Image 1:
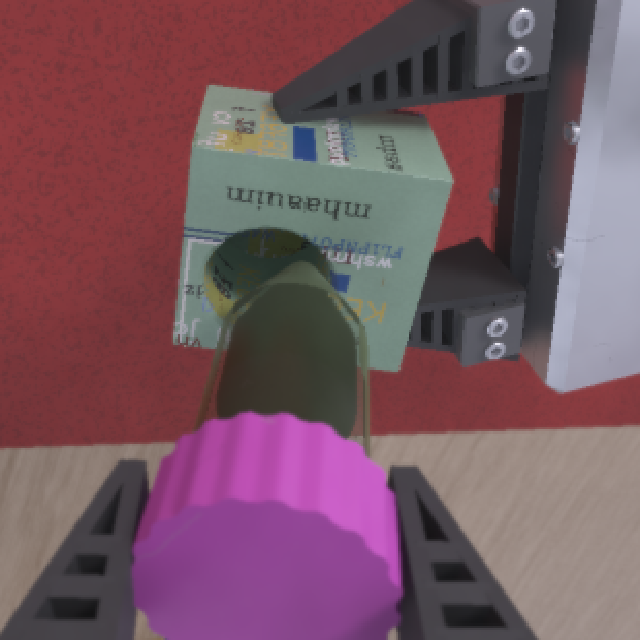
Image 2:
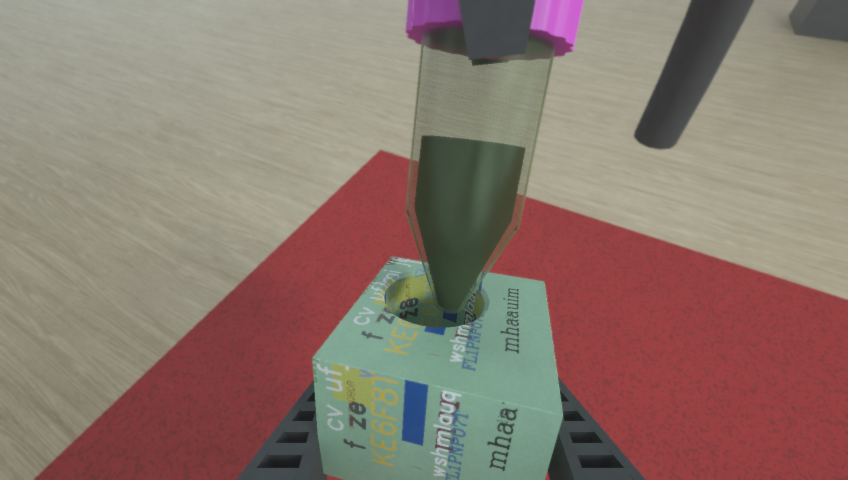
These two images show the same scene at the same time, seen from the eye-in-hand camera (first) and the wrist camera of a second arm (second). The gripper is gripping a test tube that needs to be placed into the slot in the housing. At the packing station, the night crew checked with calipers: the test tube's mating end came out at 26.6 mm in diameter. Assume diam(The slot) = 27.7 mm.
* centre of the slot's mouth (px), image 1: x=267, y=286
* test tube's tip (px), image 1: x=302, y=275
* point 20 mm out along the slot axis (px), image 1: x=264, y=347
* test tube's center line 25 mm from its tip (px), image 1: x=292, y=349
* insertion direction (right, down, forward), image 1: [0.04, -0.48, 0.87]
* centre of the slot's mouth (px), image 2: x=434, y=294
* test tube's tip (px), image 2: x=448, y=306
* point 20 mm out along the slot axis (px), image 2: x=440, y=226
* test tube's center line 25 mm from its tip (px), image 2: x=462, y=211
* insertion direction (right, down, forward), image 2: [-0.06, 0.92, 0.39]
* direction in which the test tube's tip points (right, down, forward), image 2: [-0.11, 0.94, 0.31]
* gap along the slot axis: 1 mm
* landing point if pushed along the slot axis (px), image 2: x=448, y=310
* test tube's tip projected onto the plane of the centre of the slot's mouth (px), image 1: x=302, y=271
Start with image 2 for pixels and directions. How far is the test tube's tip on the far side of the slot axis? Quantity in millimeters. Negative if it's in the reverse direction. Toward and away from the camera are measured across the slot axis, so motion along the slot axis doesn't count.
-7
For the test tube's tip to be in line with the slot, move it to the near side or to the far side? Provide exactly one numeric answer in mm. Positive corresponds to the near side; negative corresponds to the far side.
-7
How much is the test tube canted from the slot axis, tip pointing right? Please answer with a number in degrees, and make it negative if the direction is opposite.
-2
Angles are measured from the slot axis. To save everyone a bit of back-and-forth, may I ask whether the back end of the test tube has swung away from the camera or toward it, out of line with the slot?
Away
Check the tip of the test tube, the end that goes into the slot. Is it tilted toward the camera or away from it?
Toward the camera
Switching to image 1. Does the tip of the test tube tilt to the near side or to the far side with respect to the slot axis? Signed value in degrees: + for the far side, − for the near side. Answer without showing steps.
2
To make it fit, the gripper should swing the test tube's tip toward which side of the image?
Left
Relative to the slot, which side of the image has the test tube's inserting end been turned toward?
Right
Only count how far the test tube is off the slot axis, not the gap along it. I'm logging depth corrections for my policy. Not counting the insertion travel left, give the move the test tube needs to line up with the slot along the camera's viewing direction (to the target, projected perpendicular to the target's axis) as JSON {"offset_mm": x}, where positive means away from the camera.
{"offset_mm": 4}
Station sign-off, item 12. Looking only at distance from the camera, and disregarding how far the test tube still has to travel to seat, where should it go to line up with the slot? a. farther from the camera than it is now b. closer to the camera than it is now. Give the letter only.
a
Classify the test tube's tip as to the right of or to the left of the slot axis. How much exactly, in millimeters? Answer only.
7 mm right
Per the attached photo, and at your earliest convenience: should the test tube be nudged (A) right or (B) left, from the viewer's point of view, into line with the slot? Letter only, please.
B
